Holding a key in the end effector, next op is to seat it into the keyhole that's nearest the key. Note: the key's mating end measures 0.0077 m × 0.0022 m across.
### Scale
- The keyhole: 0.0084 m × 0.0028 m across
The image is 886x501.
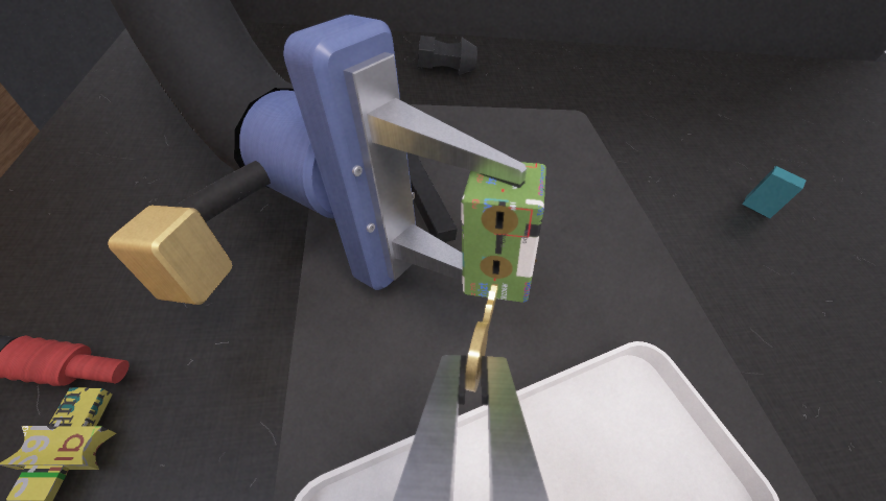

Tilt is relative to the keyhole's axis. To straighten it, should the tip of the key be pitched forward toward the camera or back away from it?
The tip should be pitched forward toward the camera.
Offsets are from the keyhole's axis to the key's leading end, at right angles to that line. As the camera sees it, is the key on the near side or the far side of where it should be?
the near side
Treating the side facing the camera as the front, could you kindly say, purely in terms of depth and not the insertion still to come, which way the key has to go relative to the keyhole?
Toward the back
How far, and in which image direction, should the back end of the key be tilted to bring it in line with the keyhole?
3.6° to the right
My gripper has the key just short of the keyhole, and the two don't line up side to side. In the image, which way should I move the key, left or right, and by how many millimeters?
Left, 1 mm
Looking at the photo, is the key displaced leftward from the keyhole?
No
